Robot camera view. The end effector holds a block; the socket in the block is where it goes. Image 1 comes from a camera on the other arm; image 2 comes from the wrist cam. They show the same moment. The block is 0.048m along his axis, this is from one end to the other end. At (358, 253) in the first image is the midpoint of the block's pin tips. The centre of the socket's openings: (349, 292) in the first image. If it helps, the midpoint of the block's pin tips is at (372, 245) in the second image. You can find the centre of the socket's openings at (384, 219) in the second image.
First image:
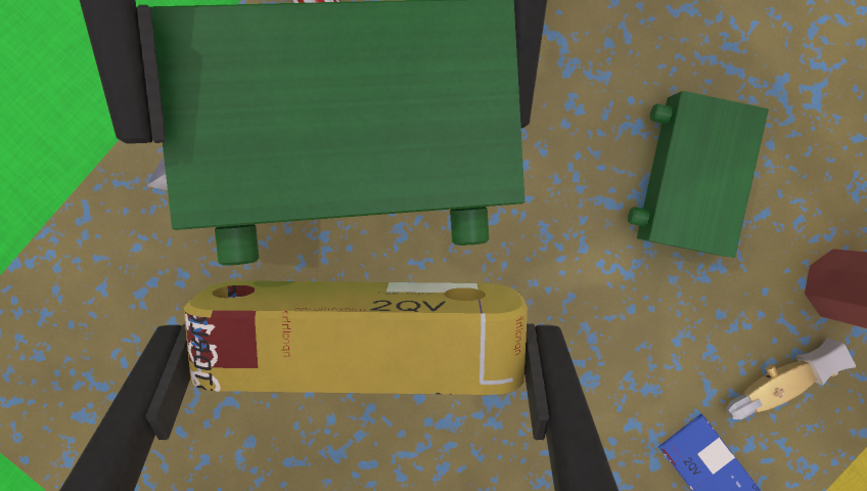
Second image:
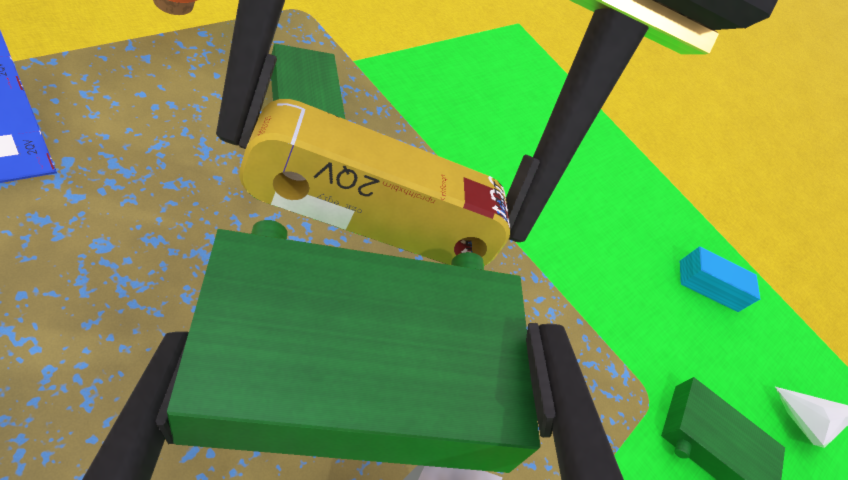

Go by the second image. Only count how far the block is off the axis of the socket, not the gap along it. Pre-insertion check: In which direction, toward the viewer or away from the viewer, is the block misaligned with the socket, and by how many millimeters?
Away from the viewer, 1.9 mm
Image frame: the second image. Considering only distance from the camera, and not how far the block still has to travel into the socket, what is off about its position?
It is too far from the camera
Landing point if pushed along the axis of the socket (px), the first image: (358, 289)
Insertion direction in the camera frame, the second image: [0.02, -0.68, 0.73]
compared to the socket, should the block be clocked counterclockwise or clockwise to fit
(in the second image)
clockwise
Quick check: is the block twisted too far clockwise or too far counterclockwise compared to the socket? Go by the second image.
counterclockwise
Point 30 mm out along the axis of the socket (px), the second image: (375, 313)
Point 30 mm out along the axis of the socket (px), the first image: (345, 144)
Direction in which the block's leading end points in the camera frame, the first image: [0.07, 0.99, 0.09]
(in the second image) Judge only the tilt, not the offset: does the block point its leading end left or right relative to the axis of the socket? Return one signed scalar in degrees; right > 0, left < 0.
-2
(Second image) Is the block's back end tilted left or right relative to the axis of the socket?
Right
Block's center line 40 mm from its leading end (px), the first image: (341, 54)
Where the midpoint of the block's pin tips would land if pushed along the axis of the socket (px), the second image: (374, 223)
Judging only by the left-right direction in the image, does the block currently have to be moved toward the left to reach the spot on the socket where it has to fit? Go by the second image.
No
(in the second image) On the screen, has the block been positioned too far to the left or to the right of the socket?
It has been positioned too far to the left.
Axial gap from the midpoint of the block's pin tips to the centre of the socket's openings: 7.8 mm
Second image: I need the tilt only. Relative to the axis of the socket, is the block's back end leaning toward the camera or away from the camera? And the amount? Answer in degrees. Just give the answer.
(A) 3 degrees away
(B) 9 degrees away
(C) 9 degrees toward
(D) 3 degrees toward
B
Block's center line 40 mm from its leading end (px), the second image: (360, 407)
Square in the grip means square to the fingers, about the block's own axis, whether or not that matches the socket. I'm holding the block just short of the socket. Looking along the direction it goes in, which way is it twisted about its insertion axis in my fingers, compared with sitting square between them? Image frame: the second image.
Clockwise
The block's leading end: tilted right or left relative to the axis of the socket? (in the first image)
Right
